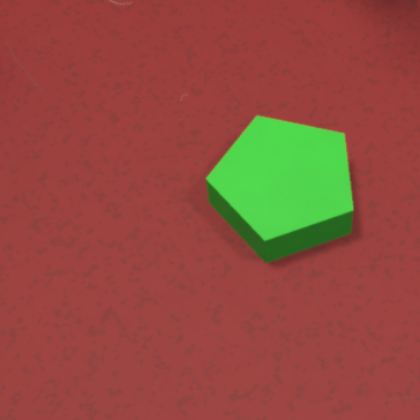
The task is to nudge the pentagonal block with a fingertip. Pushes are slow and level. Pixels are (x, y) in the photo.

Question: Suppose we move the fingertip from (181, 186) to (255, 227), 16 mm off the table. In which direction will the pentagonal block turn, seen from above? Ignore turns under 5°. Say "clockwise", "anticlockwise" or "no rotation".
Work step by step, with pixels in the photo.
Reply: In the photo, it goes mostly right.
The center of mass is at (285, 186). Projected to the push's height, it's at (285, 181).
The push's line passes below the center of mass.
Pushing right, below the center of mass, turns it counterclockwise.
Answer: anticlockwise
